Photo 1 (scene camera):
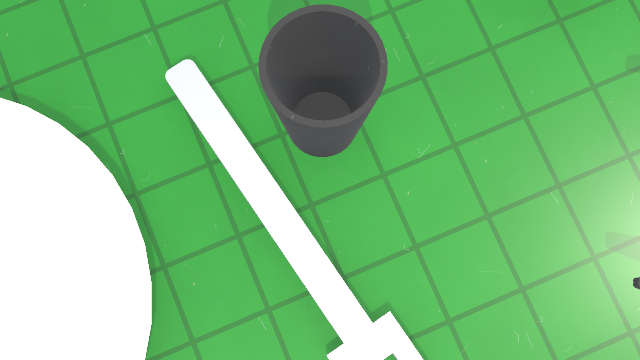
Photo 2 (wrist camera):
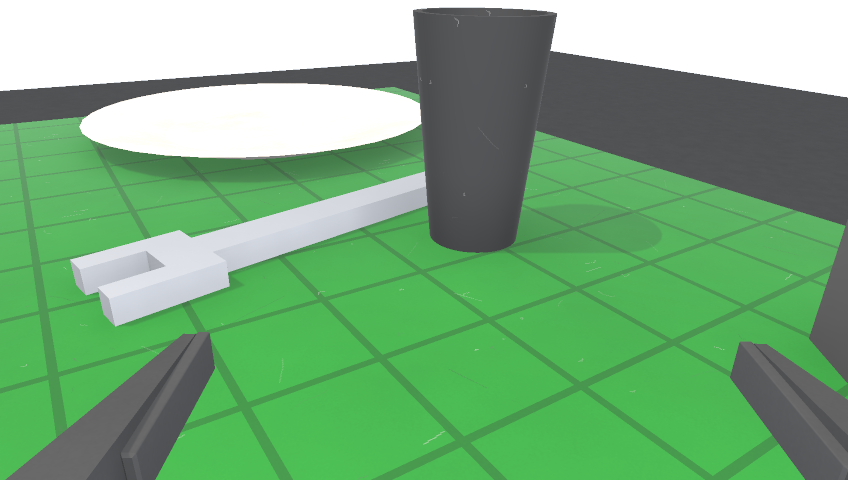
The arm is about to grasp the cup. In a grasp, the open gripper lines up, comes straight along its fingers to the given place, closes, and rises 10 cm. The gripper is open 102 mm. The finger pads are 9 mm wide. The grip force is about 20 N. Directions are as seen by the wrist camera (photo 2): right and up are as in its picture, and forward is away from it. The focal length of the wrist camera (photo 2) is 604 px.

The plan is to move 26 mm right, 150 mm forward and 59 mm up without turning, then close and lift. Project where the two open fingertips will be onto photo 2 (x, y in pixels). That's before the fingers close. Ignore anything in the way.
(390, 156) and (619, 160)

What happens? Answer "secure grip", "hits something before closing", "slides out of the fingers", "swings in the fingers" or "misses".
slides out of the fingers
